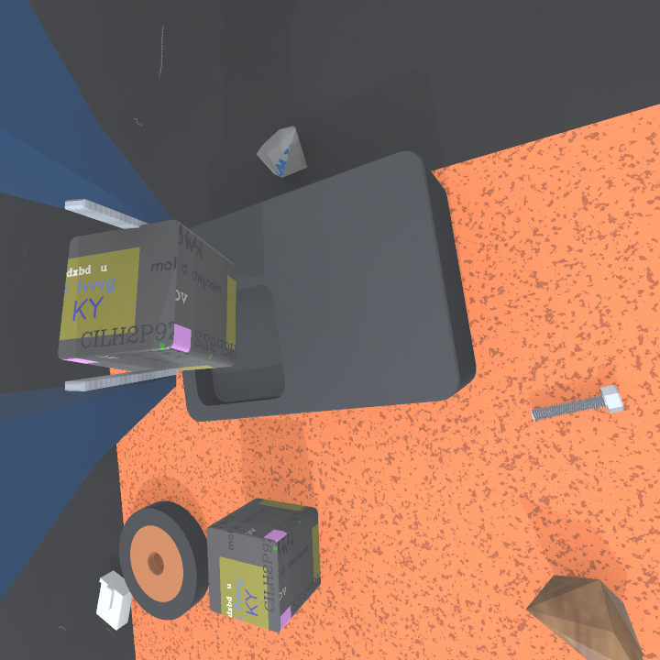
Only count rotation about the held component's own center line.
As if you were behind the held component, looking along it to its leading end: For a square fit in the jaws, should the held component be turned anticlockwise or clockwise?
Clockwise

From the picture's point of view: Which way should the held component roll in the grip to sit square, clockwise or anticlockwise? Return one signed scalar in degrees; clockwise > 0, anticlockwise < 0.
6

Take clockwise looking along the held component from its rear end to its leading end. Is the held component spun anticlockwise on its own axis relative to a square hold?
Yes
